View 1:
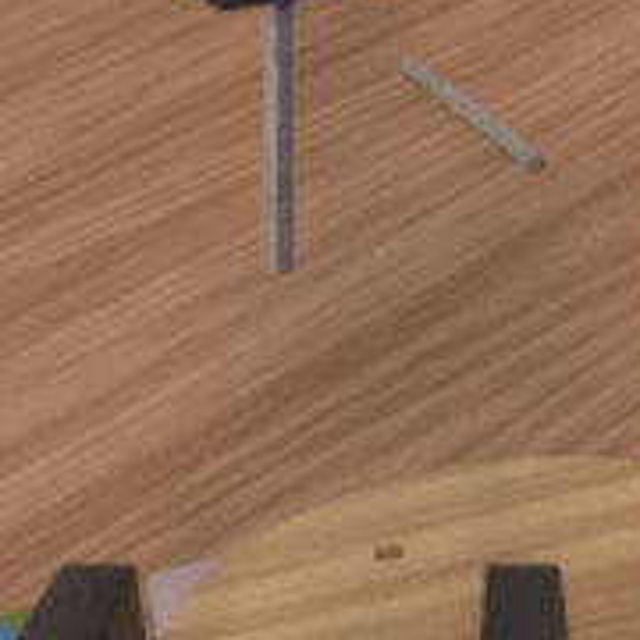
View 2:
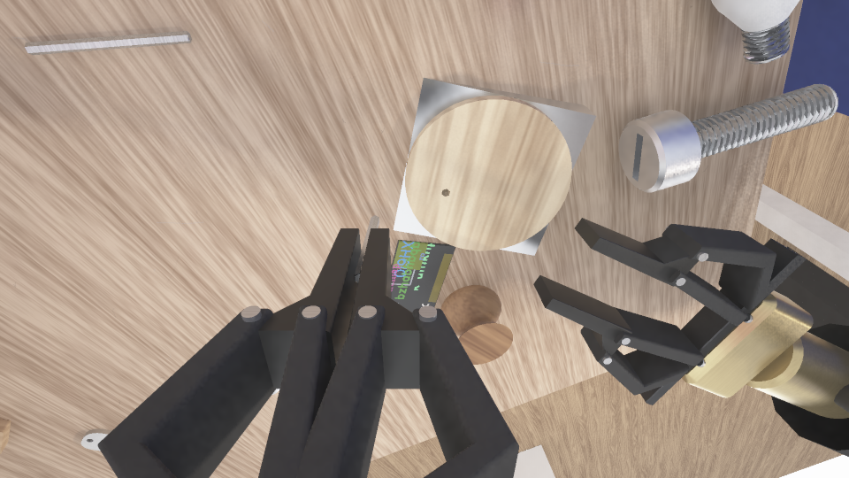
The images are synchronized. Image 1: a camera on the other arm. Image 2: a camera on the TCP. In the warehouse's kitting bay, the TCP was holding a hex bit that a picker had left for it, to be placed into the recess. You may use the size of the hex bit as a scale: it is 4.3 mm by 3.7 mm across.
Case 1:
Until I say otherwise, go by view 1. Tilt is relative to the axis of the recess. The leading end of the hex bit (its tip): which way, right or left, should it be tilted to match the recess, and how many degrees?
Right, 11°

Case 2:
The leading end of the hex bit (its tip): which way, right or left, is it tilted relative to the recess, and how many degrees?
Left, 11°

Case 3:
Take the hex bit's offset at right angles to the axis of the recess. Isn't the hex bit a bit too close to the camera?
No

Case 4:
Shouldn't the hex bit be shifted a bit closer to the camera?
Yes

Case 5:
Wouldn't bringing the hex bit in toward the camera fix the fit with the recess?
Yes

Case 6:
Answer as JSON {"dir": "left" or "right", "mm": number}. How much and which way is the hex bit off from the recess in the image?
{"dir": "left", "mm": 7.1}

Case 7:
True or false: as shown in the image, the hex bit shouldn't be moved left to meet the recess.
True

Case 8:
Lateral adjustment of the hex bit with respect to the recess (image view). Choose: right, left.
Right
